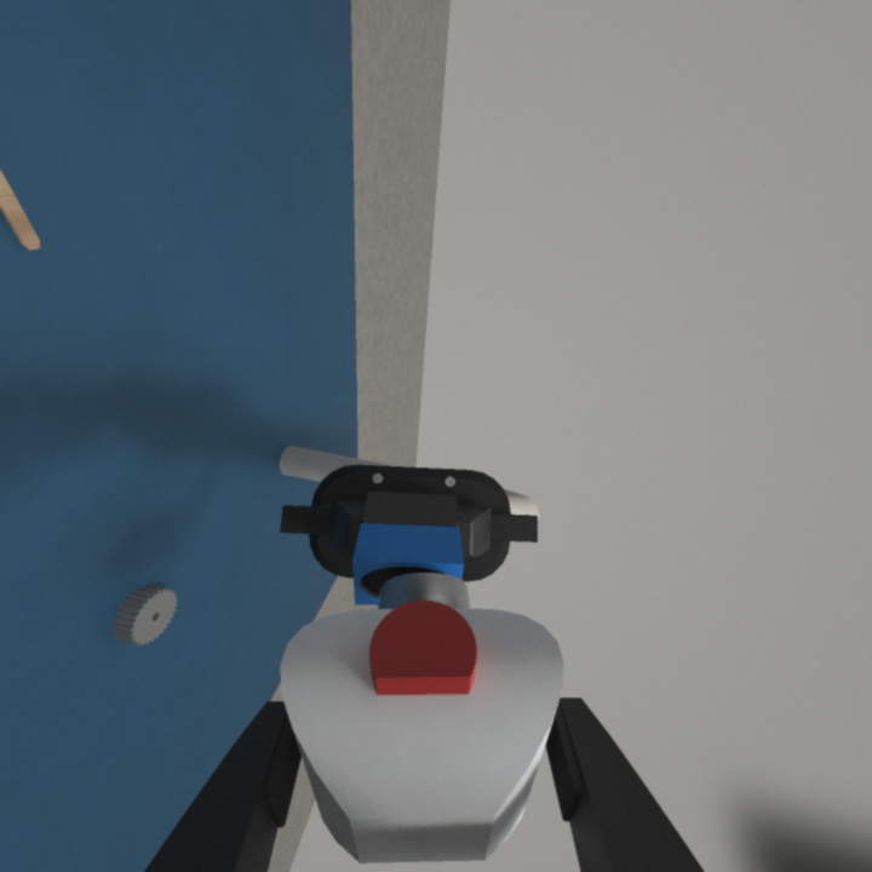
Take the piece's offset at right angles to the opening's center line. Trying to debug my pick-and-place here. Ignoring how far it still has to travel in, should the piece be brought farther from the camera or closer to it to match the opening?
Farther
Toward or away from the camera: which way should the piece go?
Away from the camera
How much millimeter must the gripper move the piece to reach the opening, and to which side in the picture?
4.7 mm to the left
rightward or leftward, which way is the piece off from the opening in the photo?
rightward
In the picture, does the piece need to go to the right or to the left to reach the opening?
It needs to go to the left.
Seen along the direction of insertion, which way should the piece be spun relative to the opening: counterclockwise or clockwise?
It should be spun clockwise.
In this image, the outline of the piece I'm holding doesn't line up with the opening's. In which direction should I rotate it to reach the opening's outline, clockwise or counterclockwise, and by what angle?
Clockwise, 3°.
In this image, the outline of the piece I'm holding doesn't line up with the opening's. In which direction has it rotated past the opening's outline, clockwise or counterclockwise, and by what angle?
Counterclockwise, 3°.
